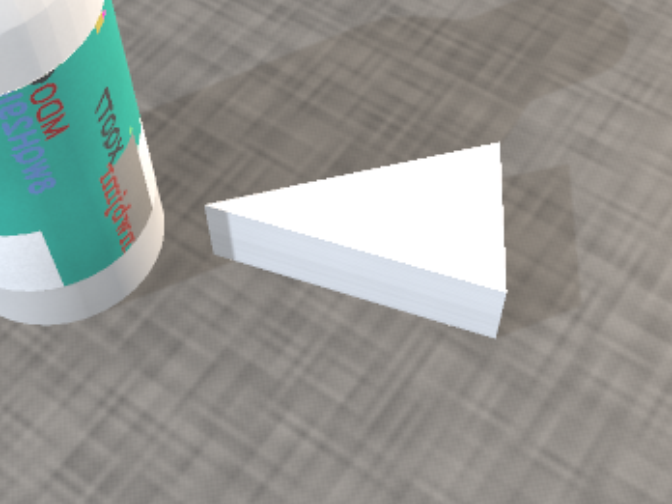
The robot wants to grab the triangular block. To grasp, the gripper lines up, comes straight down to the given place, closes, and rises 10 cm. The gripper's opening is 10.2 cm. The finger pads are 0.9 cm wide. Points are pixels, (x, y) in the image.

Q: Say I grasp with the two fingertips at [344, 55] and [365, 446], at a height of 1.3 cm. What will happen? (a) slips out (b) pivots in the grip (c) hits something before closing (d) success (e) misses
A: d
